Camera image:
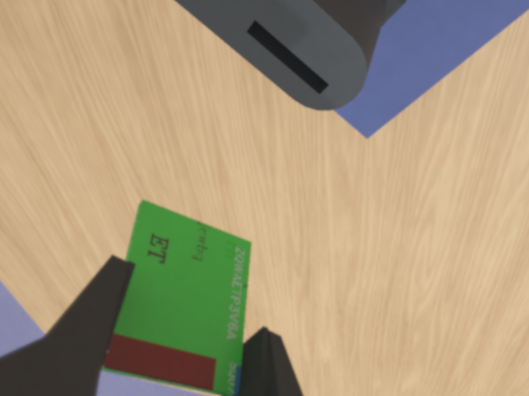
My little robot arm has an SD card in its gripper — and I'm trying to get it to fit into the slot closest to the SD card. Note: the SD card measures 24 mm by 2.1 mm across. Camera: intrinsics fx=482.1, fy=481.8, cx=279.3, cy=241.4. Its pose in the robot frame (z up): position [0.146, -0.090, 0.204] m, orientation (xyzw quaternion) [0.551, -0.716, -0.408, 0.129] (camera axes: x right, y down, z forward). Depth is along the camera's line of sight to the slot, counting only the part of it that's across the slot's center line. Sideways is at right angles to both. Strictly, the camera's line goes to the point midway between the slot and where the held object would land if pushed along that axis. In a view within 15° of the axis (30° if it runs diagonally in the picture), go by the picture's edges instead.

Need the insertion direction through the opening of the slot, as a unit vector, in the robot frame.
[0.00, 0.00, -1.00]
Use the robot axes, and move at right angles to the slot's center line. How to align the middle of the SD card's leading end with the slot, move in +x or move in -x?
+x
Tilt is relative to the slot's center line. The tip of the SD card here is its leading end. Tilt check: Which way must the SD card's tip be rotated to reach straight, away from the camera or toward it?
The tip must be rotated 3° away from the camera.
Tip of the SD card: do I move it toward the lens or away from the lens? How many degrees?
Away from the lens, 3°
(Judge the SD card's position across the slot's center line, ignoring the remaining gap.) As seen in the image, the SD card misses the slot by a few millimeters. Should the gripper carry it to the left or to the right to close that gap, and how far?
To the right, 0.8 mm
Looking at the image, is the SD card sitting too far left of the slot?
Yes
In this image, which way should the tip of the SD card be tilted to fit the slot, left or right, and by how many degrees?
Right, 15 degrees
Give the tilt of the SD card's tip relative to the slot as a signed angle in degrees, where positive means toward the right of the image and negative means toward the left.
-15°
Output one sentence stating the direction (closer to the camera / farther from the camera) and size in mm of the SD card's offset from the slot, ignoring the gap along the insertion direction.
The SD card is 4.2 mm farther from the camera.
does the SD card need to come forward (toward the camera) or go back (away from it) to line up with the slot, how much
forward, 4.2 mm
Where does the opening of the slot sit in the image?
[288, 58]
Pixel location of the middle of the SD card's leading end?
[198, 223]
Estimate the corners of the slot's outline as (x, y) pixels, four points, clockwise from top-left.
[254, 19], [329, 84], [319, 94], [246, 31]
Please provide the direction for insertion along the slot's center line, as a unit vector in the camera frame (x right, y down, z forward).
[0.27, -0.73, 0.63]
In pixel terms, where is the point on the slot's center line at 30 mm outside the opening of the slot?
[256, 120]
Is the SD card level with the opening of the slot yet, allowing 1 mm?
no
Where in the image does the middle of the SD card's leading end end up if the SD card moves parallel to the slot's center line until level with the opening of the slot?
[279, 69]
